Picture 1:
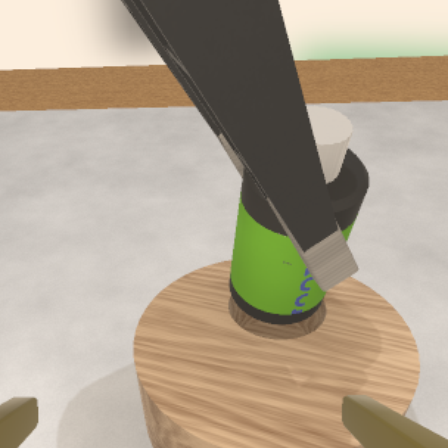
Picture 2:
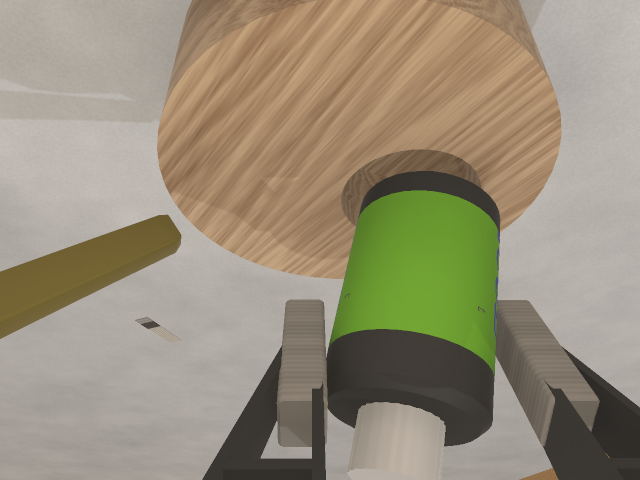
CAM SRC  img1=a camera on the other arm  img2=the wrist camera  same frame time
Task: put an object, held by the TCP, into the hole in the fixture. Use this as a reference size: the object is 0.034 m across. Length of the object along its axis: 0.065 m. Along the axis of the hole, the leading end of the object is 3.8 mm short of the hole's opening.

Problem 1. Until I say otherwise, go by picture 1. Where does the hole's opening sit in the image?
[276, 305]
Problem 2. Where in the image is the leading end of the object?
[275, 289]
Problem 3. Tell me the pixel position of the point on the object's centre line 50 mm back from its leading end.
[305, 174]
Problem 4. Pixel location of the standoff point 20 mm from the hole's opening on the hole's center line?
[281, 260]
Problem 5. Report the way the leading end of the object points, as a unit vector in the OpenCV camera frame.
[-0.01, 0.57, 0.82]
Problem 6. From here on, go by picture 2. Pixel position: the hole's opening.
[410, 198]
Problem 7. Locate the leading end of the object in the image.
[429, 212]
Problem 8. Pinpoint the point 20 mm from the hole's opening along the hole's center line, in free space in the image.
[418, 265]
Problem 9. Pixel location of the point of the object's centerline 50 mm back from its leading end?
[403, 405]
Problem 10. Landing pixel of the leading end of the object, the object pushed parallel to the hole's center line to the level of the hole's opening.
[427, 201]
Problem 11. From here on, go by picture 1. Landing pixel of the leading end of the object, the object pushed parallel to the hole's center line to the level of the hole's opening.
[274, 297]
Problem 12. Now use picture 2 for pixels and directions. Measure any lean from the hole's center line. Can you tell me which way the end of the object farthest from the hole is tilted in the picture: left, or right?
Left
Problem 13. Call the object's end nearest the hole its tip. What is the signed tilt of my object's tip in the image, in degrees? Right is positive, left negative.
13°
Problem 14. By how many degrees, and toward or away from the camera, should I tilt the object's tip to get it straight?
3 degrees, toward the camera.
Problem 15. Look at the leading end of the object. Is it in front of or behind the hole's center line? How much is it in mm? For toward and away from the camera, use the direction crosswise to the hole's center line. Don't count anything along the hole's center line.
Behind, 2.0 mm
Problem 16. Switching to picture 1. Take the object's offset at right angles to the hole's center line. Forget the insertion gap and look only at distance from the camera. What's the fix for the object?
Move it toward the camera.
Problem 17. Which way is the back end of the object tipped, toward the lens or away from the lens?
Toward the lens
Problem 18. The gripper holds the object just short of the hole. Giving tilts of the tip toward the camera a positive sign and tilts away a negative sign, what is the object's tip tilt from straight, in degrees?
-12°
